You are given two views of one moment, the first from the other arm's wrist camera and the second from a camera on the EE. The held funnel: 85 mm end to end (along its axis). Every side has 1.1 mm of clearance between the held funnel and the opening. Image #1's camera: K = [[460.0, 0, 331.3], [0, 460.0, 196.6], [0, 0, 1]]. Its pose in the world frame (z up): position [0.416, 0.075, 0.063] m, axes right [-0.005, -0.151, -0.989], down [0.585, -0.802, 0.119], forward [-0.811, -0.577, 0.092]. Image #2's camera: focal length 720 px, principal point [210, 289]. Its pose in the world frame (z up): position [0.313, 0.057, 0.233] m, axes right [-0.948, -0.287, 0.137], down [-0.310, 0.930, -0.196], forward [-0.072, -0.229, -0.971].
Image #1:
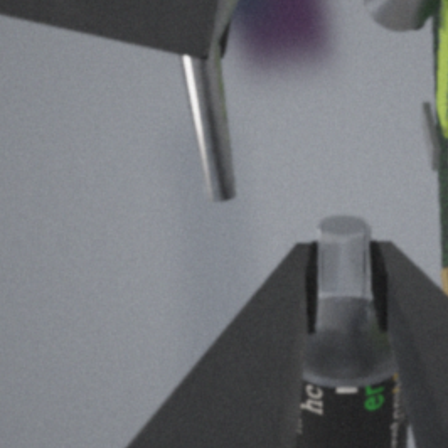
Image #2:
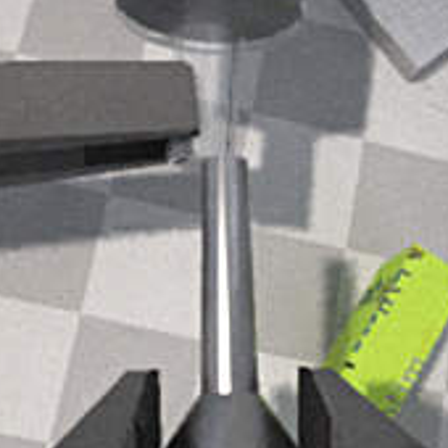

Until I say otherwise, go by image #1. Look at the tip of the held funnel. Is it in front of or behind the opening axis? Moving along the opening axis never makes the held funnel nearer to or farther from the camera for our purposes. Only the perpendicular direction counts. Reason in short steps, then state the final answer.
Image #1: tip at [221, 197], opening at [343, 225]
Image #2: tip at [224, 162], opening at [200, 164]
Let g be the gap along the axis, d the offset away from image #1's camera, and s the offset to the right in image #1
s ≈ -34.9 mm
In image #1 it looks 7.8 mm out along the axis: 0.91 g + 0.41 d + 0.06 s = 7.8
In image #2 it looks 4.6 mm across the axis (right is positive): 1.0 d + 0.06 s = 4.6
Solving: g = 7.9 mm, d = 6.7 mm
Final answer: behind
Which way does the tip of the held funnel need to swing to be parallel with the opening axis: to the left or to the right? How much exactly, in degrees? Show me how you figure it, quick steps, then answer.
Tip at [221, 197]
30 mm back along its center line: [205, 91]
If it were straight, that would be at [211, 92]
The difference has a component of 6.9 px to the left
At about 3.81 px/mm, that's 6.9 / 3.81 = 1.8 mm
Its tail end leans asin(1.8 / 30) = 3° that way, so its tip points to the right
Final answer: 3° left
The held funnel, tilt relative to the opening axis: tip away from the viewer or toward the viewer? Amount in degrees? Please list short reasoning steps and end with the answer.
If it were straight, the held funnel would be seen about 69° from end-on
It's seen about 74° from end-on
Its tail end leans 74 - 69 = 5° away from the viewer, so its tip points toward the viewer
Final answer: 5° toward
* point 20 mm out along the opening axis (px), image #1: [344, 159]
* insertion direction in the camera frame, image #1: [0.01, 0.93, 0.36]
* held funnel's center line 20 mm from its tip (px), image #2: [227, 267]
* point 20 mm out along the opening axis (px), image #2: [195, 248]
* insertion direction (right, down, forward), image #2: [0.06, -1.00, 0.07]
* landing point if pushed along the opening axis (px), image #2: [227, 121]
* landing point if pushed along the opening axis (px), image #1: [224, 222]
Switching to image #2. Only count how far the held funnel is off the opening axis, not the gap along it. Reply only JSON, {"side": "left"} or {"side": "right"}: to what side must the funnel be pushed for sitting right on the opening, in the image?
{"side": "left"}
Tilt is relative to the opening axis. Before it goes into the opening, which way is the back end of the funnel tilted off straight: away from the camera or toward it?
The back end is tilted 4° toward the camera.
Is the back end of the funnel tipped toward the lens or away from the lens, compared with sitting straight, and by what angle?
Toward the lens, 4°
